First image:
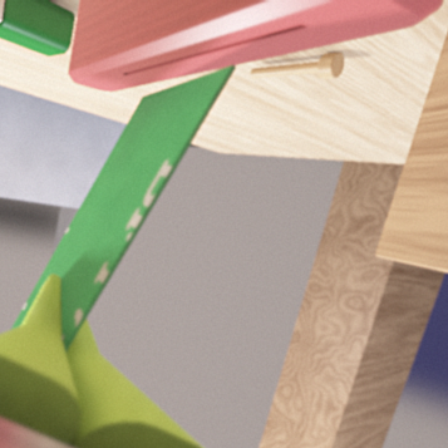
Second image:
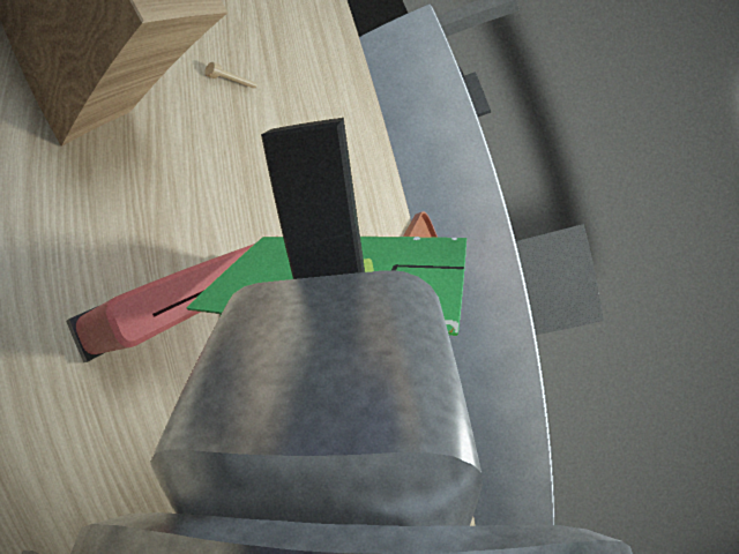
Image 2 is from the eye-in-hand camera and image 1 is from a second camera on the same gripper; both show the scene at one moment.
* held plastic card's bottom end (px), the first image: (178,84)
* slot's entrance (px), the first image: (191,56)
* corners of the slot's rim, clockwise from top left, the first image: (123,73), (296,25), (302,28), (128,74)
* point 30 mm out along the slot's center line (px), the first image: (158,208)
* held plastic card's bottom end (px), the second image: (228,268)
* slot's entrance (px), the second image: (210,288)
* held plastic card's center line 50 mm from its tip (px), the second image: (351,272)
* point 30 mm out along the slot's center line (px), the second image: (264,270)
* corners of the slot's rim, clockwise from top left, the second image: (154,312), (254,267), (256,270), (156,316)
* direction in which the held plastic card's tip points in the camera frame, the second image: [-0.96, -0.04, 0.28]
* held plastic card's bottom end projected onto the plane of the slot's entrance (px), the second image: (223,270)
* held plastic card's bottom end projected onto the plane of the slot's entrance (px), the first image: (182,69)

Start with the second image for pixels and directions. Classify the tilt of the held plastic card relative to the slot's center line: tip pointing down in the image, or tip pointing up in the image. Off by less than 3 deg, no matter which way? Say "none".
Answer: up

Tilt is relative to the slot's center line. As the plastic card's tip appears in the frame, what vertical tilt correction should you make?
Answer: Tip tilted down

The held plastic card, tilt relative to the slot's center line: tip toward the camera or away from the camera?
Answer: toward

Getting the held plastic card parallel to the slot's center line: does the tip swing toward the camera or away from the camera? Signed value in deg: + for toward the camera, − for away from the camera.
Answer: -9

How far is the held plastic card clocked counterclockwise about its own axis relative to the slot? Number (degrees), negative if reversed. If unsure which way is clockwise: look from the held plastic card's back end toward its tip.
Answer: +14

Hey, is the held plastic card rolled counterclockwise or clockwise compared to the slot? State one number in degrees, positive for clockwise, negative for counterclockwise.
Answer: -14

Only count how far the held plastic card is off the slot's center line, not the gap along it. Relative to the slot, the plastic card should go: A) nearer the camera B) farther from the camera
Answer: A

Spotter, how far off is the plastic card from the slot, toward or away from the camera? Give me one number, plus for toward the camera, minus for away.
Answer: -9.2 mm

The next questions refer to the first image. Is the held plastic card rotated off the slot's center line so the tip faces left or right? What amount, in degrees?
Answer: right, 19 deg

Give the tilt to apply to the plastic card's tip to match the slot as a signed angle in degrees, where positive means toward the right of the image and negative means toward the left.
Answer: -19°
